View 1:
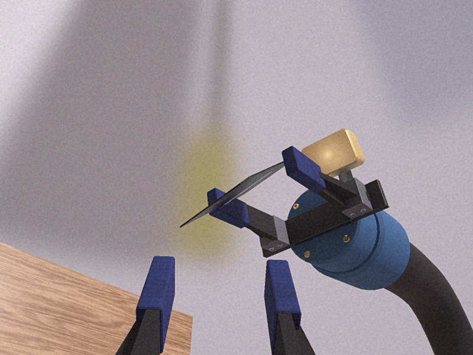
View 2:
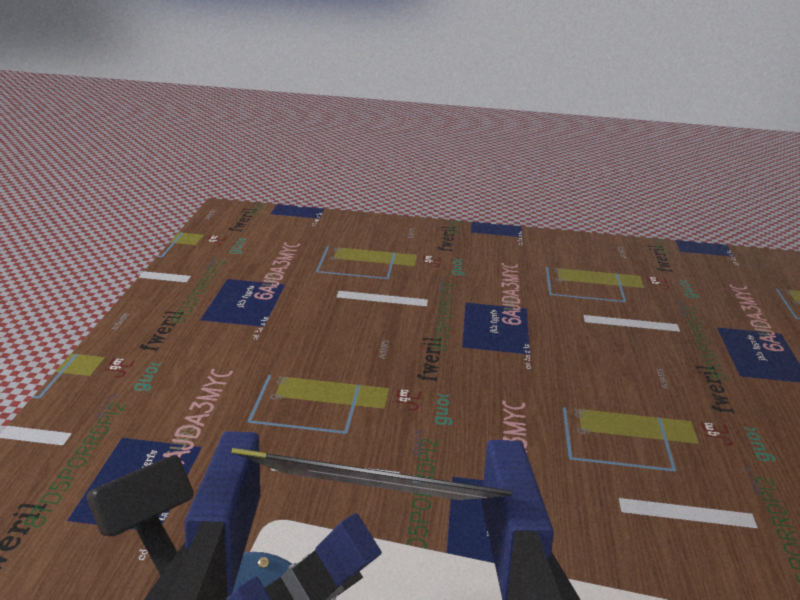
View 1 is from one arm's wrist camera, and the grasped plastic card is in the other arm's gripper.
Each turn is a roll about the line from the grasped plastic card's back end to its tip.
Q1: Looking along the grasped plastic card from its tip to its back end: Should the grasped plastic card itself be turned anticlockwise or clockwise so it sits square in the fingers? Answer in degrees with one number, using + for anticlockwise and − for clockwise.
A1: -7

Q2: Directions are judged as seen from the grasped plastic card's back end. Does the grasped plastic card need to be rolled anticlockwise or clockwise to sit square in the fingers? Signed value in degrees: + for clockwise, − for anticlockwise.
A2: -7
